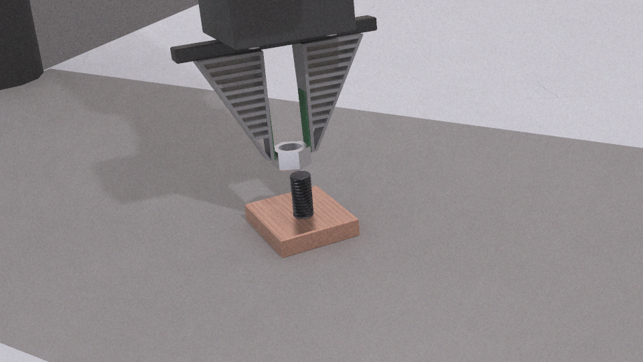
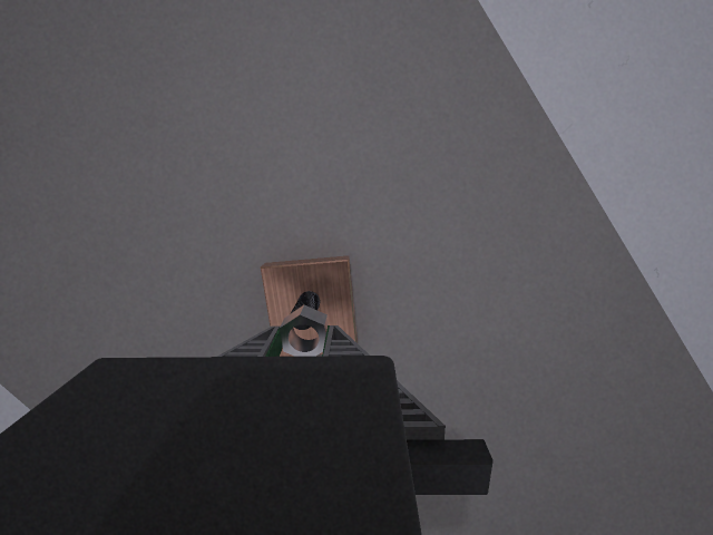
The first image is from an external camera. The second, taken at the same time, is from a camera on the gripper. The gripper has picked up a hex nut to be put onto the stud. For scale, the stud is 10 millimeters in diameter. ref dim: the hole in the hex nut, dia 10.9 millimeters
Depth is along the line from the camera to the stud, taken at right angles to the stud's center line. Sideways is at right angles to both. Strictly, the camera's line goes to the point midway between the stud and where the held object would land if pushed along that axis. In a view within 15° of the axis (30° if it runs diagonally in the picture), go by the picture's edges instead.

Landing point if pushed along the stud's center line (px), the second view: (310, 321)
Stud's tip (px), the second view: (301, 319)
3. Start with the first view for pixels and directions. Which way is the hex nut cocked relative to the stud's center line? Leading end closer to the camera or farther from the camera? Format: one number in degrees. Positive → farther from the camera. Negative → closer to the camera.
-4
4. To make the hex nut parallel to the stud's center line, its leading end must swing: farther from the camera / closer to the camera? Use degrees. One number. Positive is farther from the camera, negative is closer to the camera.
4
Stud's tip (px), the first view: (300, 174)
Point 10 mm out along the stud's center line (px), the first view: (298, 154)
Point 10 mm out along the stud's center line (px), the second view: (296, 330)
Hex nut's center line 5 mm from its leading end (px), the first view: (290, 154)
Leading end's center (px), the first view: (291, 164)
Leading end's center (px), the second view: (307, 326)
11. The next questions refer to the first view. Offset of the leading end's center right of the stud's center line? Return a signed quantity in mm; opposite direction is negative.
-3.4
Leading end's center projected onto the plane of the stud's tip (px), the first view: (292, 175)
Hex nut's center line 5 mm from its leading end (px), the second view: (305, 333)
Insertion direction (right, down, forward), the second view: [0.01, -0.24, 0.97]
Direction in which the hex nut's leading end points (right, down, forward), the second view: [0.03, -0.31, 0.95]
